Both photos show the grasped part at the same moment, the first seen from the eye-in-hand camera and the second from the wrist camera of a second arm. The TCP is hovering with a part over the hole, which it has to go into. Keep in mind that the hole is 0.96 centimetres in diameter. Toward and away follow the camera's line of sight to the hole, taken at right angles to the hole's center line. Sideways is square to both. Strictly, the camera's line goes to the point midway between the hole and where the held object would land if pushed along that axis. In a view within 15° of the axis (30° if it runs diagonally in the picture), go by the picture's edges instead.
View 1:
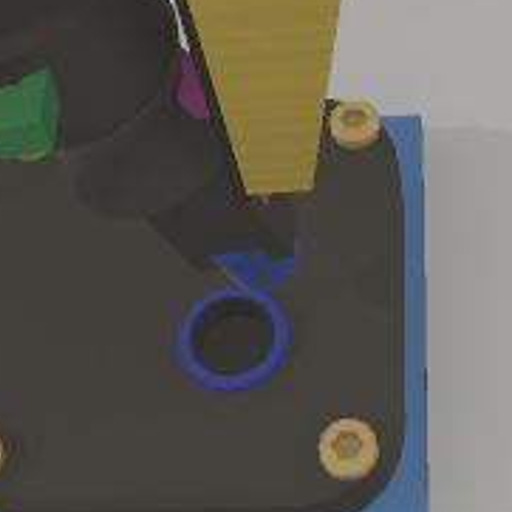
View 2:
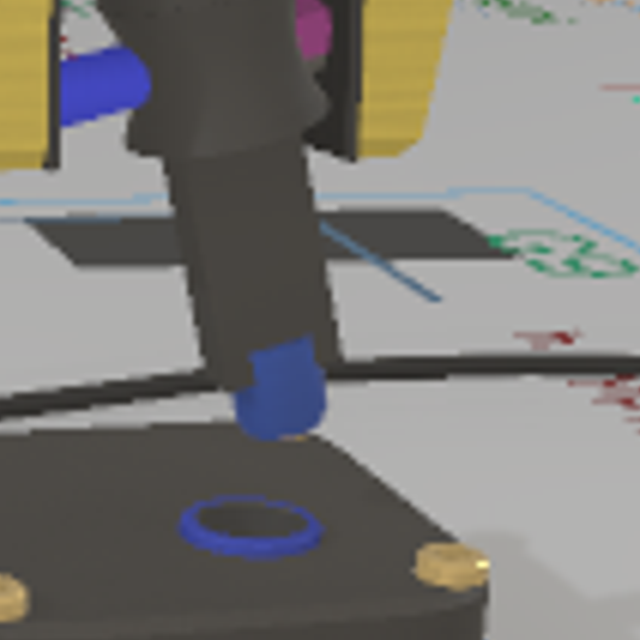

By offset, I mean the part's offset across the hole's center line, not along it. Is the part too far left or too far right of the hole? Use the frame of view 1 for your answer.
right

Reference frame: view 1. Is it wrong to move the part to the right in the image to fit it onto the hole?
Yes

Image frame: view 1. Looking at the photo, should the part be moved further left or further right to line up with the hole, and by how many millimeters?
Further left, 7 mm

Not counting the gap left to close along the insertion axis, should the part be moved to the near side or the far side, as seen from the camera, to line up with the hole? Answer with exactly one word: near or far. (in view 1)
near

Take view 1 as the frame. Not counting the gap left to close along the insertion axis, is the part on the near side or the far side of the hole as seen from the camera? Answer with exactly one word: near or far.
far

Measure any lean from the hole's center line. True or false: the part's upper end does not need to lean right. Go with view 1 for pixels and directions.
false
